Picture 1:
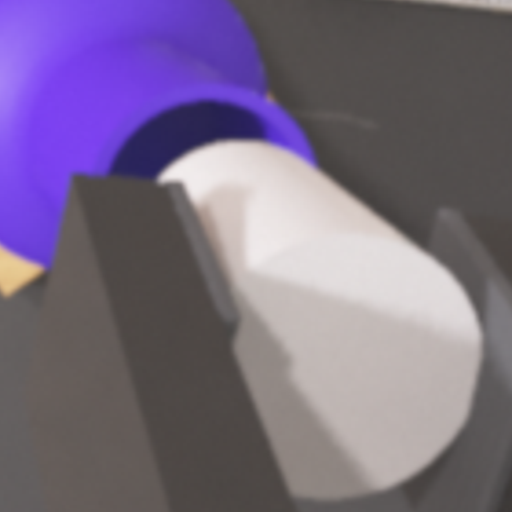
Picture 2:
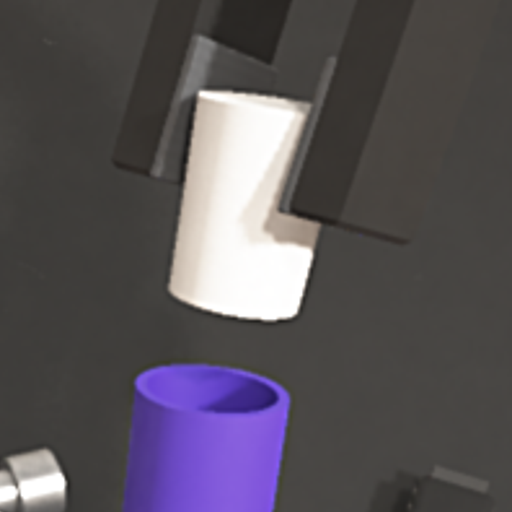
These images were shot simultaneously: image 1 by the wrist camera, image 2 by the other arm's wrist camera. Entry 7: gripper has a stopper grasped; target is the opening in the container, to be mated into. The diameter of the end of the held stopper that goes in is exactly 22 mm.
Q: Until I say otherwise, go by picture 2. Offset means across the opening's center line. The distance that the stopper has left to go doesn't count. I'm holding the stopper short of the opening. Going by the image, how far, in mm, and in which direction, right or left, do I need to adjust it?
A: 1.4 mm, left
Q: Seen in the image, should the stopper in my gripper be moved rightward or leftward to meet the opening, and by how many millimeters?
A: Leftward, 1.4 mm
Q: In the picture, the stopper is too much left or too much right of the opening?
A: Too much right
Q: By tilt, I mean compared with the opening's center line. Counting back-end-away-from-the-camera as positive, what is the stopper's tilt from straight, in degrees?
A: 2 degrees
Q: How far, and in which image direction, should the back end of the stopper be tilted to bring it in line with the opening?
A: 4° to the left
